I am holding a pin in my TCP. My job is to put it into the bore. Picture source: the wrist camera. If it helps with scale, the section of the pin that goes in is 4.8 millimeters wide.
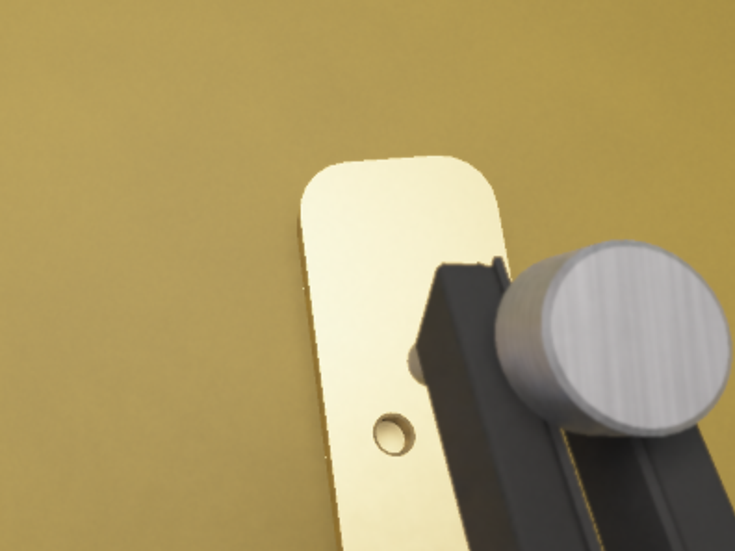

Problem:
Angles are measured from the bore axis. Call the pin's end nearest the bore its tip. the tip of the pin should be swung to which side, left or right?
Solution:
right

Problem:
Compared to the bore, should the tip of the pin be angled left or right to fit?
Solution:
Right.

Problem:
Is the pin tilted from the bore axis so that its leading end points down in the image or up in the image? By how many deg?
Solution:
Up, 4°

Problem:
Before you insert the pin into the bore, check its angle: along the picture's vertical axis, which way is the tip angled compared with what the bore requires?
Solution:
Up

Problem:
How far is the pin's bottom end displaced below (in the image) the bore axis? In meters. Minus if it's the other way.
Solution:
-0.0012

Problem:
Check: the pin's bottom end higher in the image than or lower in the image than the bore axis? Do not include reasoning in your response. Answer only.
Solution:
Higher
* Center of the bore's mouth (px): (394, 434)
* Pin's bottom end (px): (430, 363)
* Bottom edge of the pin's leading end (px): (433, 388)
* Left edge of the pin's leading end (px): (407, 363)
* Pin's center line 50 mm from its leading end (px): (634, 336)

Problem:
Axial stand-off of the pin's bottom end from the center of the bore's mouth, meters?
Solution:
Hard to tell when looking along the axis: probably 0.0670 to 0.0930 m. A side view would help.
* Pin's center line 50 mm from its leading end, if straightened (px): (520, 284)
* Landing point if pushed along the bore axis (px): (358, 426)
